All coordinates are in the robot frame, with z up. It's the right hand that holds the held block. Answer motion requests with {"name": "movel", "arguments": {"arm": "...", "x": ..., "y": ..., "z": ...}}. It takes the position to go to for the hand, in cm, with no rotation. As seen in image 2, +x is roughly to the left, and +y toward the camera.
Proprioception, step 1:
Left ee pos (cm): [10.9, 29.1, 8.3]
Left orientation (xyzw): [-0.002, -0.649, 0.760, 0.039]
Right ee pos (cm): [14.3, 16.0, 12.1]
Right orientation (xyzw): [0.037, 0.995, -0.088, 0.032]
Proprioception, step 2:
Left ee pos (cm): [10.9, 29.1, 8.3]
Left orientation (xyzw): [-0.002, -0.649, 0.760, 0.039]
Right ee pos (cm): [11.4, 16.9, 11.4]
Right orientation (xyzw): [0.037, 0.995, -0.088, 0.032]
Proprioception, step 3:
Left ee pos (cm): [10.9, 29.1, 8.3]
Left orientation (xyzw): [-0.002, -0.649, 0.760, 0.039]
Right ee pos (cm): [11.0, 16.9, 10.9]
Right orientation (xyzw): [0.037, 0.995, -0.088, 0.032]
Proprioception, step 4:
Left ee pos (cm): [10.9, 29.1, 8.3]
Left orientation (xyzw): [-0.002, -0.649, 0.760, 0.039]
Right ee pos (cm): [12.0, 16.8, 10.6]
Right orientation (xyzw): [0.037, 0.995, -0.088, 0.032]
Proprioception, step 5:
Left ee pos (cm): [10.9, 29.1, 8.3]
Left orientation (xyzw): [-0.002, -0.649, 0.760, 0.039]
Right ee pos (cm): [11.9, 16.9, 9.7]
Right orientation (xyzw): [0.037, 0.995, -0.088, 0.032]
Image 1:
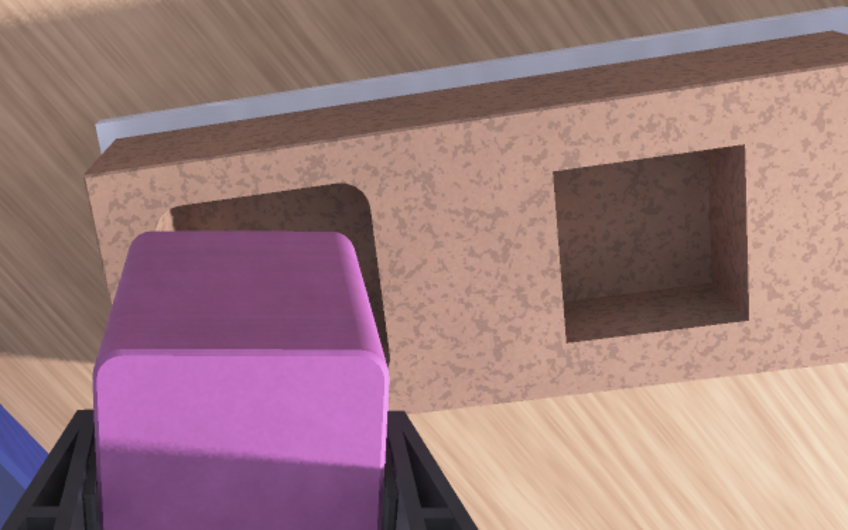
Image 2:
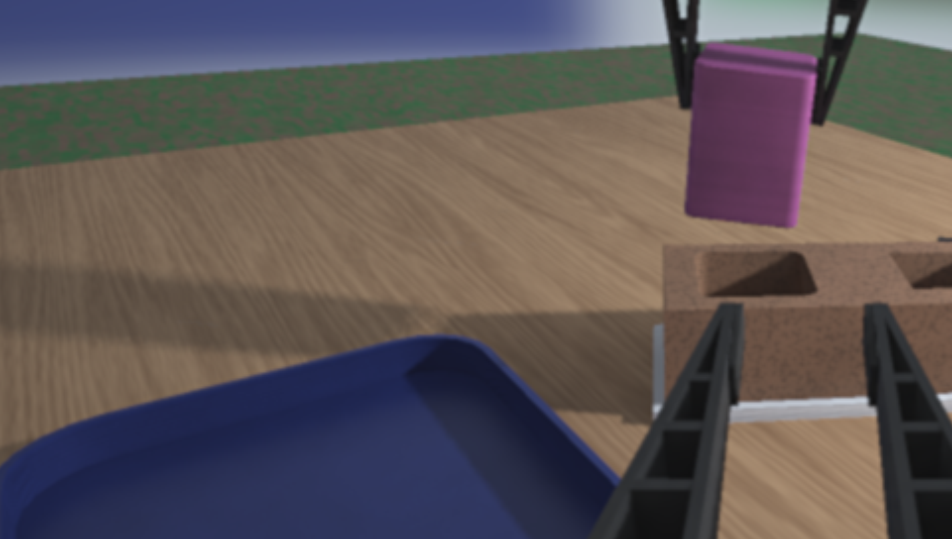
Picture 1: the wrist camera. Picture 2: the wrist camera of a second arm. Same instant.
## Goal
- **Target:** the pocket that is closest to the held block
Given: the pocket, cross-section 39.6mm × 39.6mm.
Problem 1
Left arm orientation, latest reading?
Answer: [-0.002, -0.649, 0.760, 0.039]
